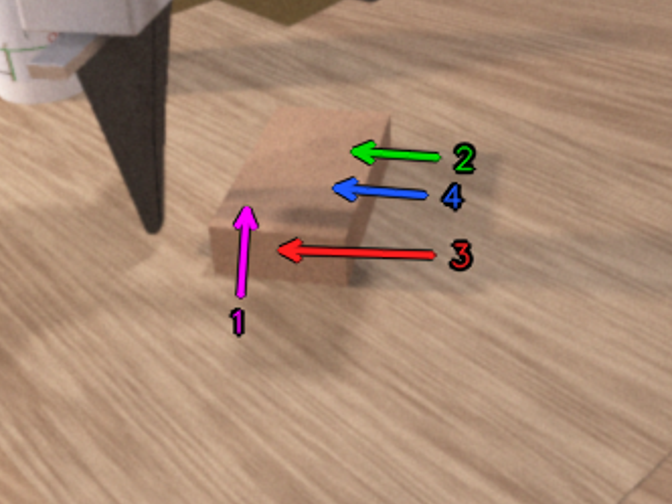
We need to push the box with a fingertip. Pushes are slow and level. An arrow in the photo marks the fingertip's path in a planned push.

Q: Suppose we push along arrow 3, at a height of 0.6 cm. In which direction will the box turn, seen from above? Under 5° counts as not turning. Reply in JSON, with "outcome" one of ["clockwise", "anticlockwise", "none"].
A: {"outcome": "clockwise"}
